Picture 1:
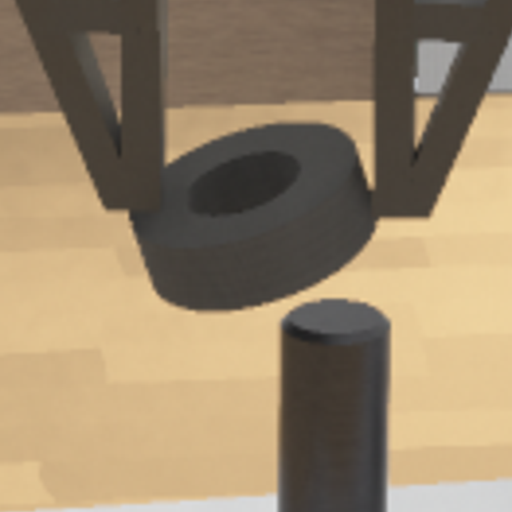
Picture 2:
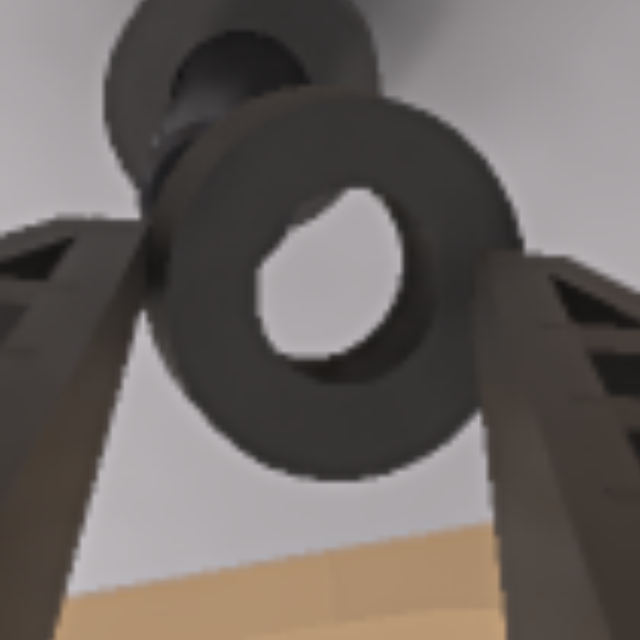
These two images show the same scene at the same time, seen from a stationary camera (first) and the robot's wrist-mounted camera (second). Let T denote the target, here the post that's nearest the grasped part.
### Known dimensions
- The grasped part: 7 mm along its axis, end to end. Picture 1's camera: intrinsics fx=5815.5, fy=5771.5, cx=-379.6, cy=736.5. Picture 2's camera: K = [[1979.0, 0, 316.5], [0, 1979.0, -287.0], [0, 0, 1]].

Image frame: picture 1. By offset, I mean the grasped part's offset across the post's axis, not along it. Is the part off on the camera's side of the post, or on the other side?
the other side

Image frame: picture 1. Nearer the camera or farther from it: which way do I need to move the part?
Nearer the camera.

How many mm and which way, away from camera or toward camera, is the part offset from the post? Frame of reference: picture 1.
2.2 mm away from the camera.

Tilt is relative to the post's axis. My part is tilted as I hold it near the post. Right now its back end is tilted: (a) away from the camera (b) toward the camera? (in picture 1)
b

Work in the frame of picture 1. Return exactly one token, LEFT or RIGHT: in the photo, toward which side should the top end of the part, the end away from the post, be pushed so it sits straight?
RIGHT

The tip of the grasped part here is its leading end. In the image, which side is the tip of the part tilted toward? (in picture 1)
Right

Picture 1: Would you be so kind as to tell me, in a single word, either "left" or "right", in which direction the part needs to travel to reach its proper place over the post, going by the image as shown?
right

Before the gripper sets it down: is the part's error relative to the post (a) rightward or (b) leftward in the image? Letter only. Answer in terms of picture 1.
b

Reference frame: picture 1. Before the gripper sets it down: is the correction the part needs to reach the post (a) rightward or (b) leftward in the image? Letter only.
a
